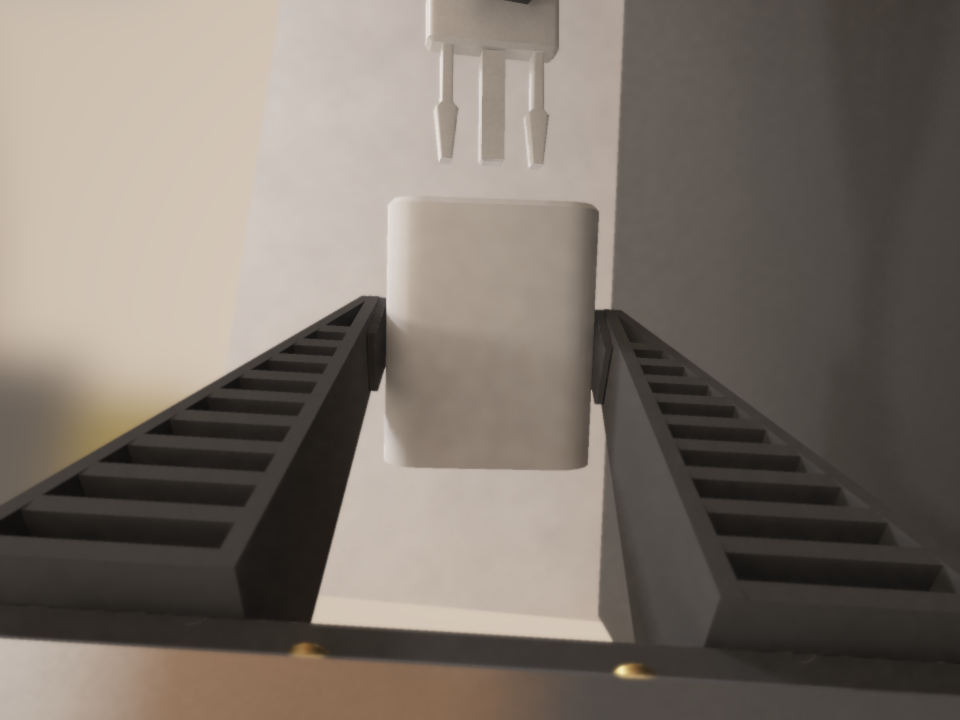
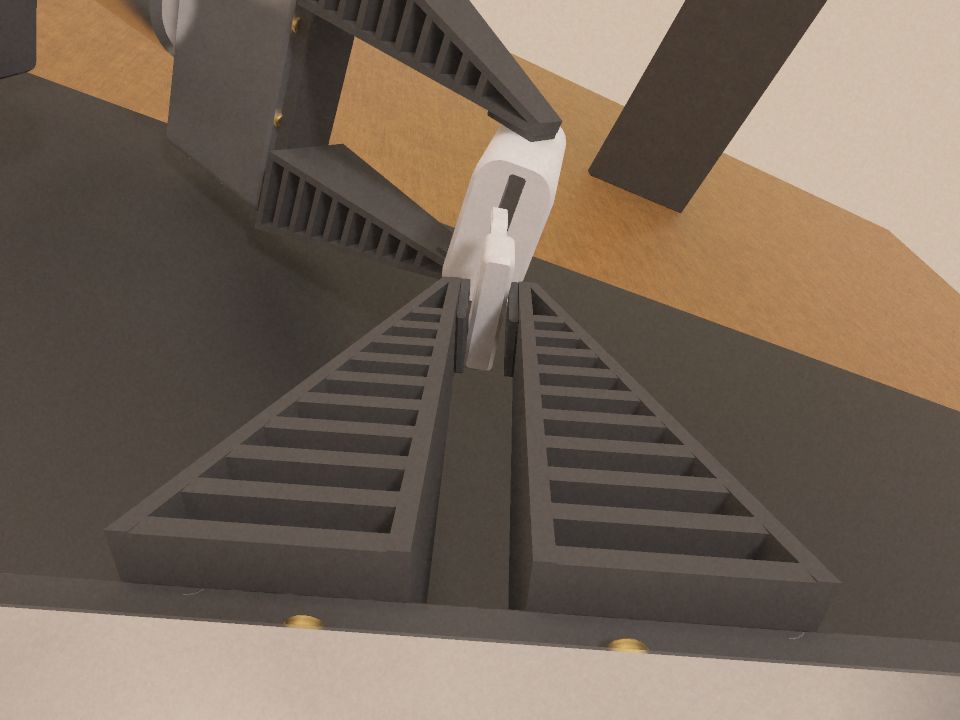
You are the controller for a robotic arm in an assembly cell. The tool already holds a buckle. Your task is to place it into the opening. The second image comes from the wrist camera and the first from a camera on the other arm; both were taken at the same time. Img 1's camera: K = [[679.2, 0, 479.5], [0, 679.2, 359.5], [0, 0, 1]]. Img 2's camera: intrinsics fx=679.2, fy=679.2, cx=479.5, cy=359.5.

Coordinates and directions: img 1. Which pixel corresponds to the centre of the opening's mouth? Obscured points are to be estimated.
[466, 204]
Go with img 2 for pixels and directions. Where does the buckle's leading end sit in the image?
[492, 247]
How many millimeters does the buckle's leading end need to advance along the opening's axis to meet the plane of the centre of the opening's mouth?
9 mm
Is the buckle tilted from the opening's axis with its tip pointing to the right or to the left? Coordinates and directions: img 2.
left
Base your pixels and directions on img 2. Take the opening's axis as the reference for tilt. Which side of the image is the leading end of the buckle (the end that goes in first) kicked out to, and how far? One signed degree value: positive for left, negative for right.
7°
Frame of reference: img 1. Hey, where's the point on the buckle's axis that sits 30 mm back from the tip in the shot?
[492, 32]
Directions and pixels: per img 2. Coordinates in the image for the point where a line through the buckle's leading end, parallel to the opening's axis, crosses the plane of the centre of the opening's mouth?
[496, 235]
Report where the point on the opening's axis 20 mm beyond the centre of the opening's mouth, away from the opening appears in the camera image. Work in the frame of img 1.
[469, 113]
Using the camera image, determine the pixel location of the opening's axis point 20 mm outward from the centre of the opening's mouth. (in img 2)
[492, 246]
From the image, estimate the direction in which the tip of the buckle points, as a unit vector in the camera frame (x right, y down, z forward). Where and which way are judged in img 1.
[-0.01, 1.00, -0.03]
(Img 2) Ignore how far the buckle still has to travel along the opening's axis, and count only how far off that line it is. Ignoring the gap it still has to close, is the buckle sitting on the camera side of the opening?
No
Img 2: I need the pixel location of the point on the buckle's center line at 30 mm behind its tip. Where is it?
[488, 298]
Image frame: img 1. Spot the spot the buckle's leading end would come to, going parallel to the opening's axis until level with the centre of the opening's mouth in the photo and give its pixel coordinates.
[489, 205]
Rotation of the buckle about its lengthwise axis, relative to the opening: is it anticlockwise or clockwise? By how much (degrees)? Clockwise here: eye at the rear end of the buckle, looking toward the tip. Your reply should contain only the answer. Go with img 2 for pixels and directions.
anticlockwise, 8 degrees
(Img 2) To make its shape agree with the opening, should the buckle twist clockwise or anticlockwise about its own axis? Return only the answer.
clockwise
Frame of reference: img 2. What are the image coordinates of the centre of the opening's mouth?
[502, 219]
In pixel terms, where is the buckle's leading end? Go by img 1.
[491, 163]
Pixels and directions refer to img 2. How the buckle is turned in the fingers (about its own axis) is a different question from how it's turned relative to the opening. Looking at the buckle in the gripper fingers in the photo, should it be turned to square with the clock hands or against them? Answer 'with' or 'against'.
against
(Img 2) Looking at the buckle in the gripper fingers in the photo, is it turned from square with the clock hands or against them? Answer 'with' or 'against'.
with
